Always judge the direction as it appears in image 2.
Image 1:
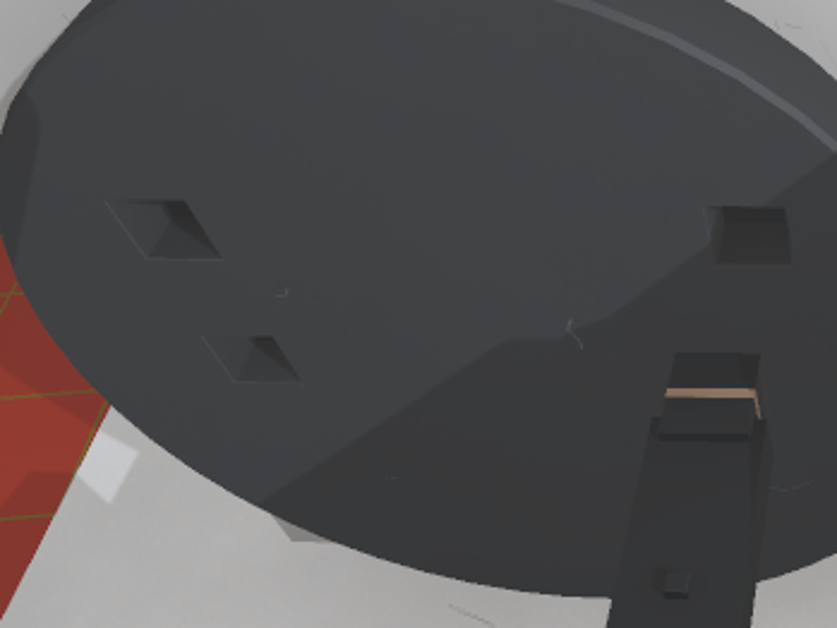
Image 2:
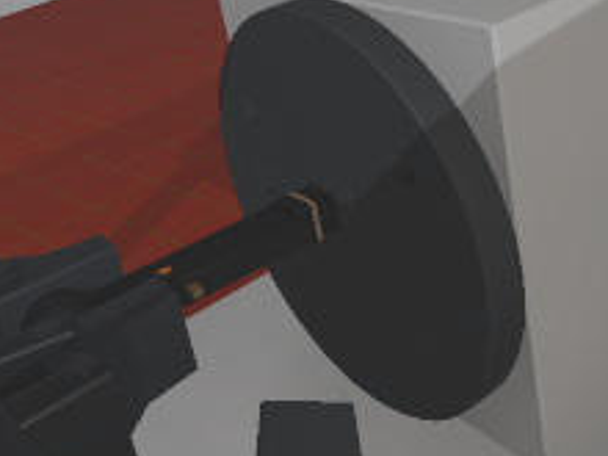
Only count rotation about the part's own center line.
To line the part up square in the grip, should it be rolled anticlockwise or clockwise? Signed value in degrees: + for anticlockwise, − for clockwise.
0
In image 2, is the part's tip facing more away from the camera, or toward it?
Away
